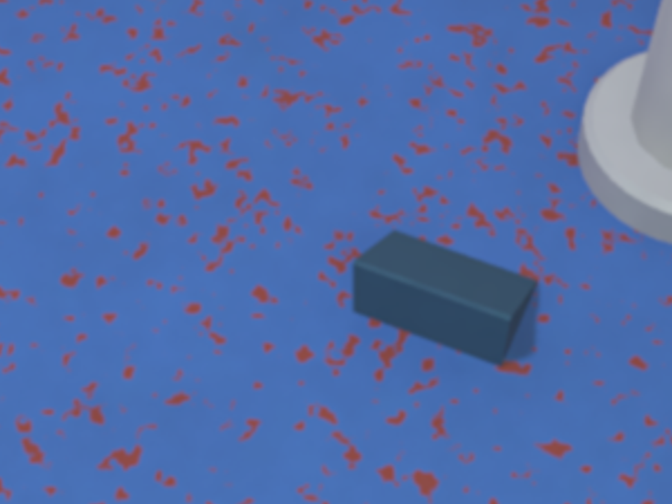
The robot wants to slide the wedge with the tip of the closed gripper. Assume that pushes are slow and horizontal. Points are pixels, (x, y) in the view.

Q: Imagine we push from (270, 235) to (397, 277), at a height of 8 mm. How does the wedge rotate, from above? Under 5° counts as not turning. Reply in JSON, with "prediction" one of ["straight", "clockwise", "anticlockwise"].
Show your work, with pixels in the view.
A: In the view, it goes mostly right.
The center of mass is at (441, 293).
The push's line passes through the center of mass.
Pushing right, through the center of mass, slides it with almost no turn.
Answer: {"prediction": "straight"}
